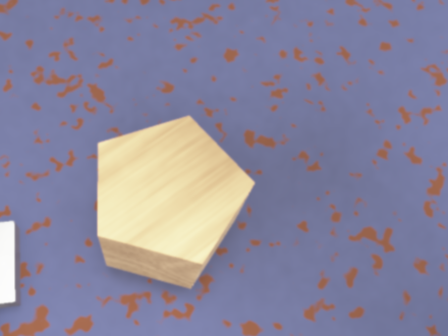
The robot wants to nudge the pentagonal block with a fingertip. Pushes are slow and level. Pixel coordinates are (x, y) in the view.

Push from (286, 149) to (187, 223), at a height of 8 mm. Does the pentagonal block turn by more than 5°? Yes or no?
Yes
